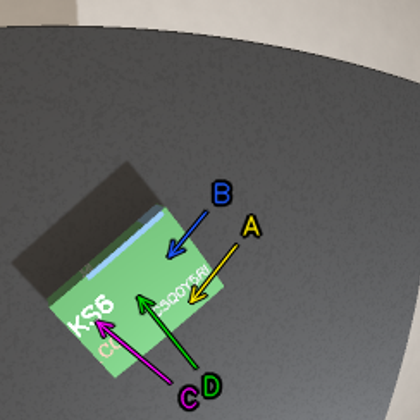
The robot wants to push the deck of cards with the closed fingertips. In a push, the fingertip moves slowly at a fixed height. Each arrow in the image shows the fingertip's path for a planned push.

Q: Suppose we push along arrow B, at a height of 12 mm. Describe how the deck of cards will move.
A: It slides along with almost no turn.
